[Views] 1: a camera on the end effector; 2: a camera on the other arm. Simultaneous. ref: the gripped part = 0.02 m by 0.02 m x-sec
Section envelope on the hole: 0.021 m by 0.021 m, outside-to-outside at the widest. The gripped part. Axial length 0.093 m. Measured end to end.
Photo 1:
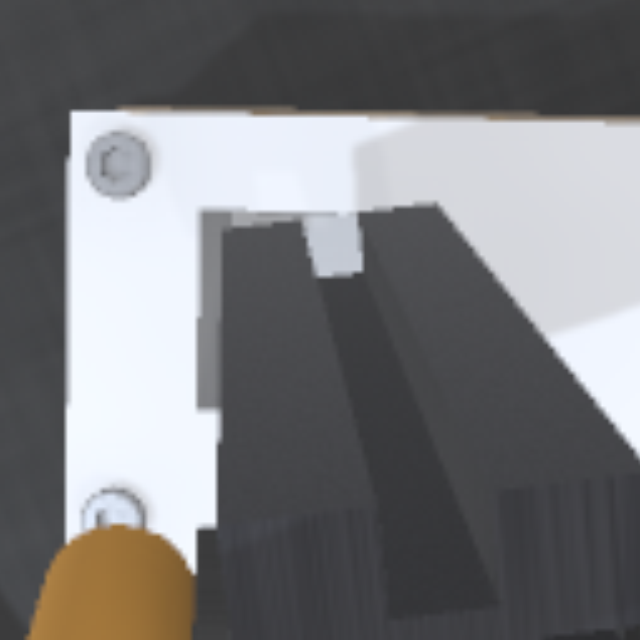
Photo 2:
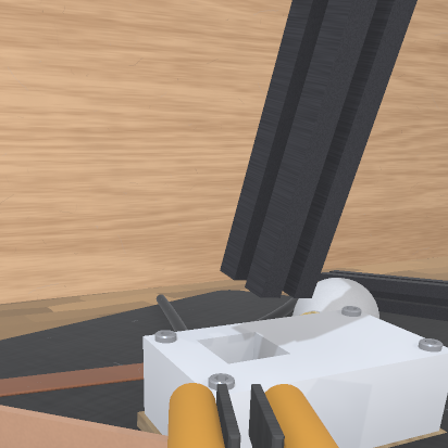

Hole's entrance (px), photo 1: x=296, y=313
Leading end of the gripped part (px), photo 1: x=341, y=321
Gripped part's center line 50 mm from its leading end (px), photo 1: x=383, y=462
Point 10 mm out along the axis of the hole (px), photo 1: x=283, y=317
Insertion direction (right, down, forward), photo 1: [0.14, -0.16, 0.98]
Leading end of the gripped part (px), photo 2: x=265, y=284
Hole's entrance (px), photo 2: x=242, y=346
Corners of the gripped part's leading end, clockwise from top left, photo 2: x=219, y=270, x=269, y=272, x=311, y=298, x=260, y=297
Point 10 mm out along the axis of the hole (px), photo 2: x=244, y=315
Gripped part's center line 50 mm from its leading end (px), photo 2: x=322, y=100
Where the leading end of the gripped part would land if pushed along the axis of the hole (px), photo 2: x=261, y=343
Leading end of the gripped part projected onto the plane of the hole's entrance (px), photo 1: x=360, y=314
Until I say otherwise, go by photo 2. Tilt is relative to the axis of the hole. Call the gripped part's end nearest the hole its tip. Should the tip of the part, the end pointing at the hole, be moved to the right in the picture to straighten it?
Yes
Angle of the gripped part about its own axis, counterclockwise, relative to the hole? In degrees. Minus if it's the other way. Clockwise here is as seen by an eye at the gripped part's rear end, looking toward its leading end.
8
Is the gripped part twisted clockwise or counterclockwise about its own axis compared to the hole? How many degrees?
Counterclockwise, 8°
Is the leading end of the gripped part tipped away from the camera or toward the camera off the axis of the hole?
Away
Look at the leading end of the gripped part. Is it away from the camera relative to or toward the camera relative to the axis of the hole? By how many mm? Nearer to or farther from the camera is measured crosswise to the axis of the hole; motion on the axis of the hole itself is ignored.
Away, 3.7 mm
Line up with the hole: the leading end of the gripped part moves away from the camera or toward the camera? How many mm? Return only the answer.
Toward, 3.7 mm
